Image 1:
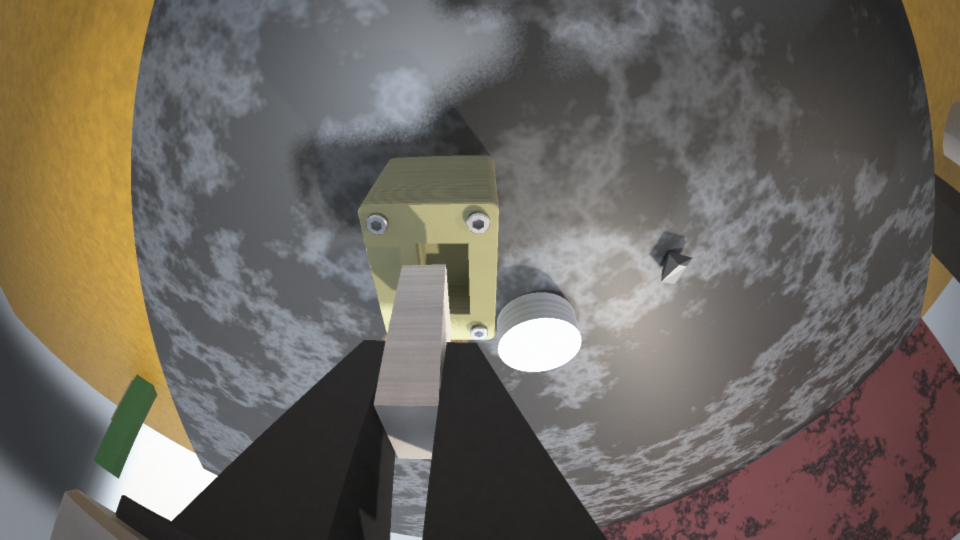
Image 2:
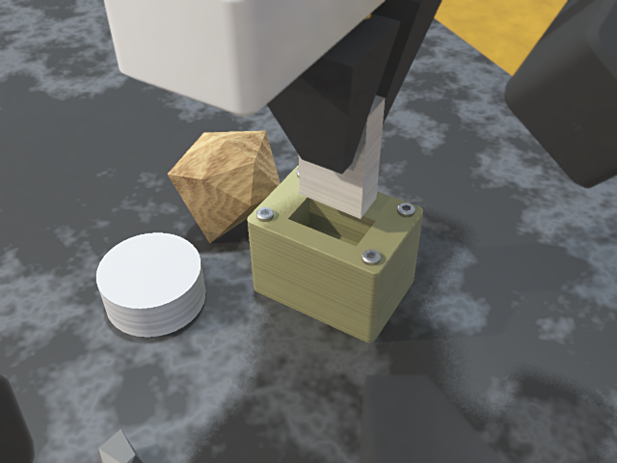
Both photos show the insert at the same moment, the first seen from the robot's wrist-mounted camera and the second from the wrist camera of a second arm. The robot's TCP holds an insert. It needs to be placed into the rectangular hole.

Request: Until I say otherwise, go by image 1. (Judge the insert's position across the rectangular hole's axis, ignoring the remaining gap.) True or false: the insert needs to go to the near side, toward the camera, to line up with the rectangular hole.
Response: True
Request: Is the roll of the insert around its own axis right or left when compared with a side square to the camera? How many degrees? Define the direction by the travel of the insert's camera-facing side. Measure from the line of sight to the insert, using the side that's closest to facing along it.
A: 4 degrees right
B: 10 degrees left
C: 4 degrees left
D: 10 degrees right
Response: B
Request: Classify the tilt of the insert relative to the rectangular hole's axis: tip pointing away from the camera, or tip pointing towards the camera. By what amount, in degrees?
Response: 2 degrees away
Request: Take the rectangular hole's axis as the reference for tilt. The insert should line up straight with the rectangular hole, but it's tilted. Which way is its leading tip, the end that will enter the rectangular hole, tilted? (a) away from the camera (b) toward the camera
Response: a
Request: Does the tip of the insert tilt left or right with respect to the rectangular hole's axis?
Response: Left
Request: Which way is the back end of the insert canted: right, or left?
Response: It's canted right.
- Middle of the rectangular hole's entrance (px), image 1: (444, 281)
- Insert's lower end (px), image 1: (428, 299)
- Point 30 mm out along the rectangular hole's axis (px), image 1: (435, 359)
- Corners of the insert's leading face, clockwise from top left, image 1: (402, 265), (445, 264), (450, 329), (413, 329)
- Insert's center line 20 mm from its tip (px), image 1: (422, 352)
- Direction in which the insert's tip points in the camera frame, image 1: [-0.04, -0.59, 0.80]
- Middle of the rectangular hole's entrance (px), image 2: (331, 219)
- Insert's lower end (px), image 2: (337, 196)
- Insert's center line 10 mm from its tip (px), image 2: (338, 175)
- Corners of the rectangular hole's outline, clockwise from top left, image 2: (309, 195), (375, 220), (356, 246), (287, 218)
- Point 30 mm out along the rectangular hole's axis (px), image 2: (332, 154)
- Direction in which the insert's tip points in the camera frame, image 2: [0.01, 0.69, 0.72]
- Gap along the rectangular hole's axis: 8.3 mm
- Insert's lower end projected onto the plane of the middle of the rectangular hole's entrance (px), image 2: (337, 213)
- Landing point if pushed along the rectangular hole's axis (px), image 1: (431, 281)
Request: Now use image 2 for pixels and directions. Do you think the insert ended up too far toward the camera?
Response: No
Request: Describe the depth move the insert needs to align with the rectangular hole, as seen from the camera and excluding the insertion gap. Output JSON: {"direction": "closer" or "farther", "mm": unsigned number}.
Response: {"direction": "closer", "mm": 3.7}
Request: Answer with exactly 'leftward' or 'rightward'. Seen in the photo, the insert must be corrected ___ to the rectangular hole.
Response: leftward
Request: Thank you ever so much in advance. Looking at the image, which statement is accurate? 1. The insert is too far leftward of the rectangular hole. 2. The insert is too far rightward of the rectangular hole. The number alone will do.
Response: 2
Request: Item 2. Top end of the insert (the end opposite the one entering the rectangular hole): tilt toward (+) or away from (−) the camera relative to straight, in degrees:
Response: 3°
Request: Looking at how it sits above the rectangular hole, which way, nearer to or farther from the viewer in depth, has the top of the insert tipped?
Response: Toward the viewer
